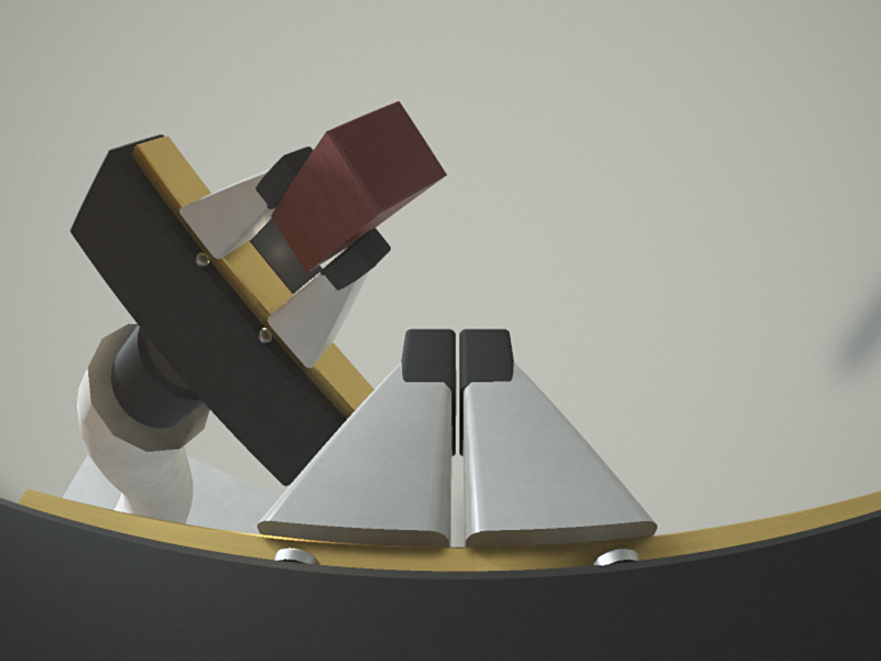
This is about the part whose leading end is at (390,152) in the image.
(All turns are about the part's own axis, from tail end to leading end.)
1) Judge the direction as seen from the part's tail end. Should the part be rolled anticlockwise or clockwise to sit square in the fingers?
clockwise
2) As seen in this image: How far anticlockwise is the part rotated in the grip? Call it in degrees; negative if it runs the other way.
-7
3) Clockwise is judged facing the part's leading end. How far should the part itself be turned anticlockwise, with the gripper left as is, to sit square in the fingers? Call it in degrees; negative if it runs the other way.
+7
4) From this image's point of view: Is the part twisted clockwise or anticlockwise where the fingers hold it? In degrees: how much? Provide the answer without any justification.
clockwise, 7 degrees
